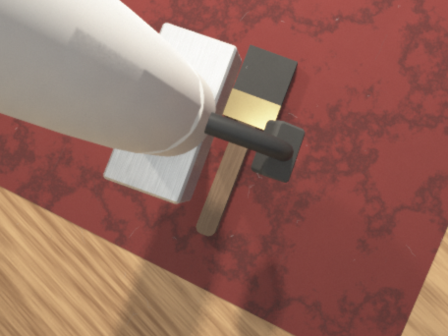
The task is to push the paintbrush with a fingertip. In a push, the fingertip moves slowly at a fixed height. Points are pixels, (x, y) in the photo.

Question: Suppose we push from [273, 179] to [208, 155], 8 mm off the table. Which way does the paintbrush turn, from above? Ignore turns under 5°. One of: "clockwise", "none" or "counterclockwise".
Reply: clockwise
